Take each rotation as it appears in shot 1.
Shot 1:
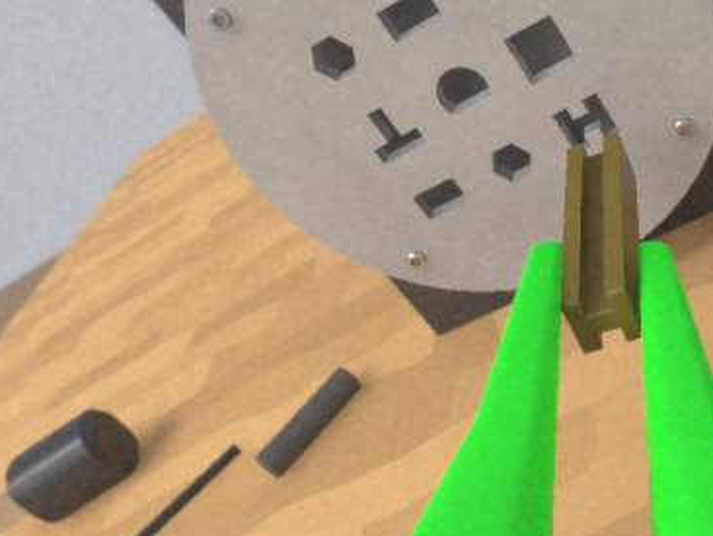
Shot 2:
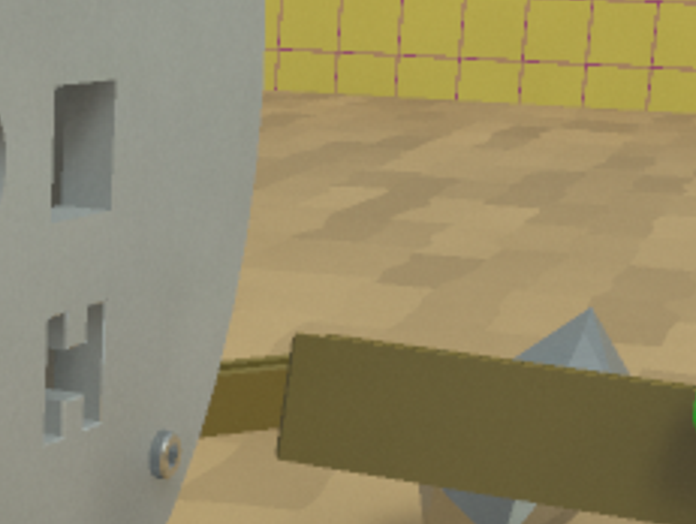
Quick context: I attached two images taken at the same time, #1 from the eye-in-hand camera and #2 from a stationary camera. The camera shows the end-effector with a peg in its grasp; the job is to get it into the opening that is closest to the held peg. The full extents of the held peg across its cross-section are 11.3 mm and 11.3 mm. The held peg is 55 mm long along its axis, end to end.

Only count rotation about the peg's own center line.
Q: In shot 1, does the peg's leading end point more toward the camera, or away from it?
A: away
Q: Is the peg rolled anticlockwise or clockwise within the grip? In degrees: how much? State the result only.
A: 20° anticlockwise
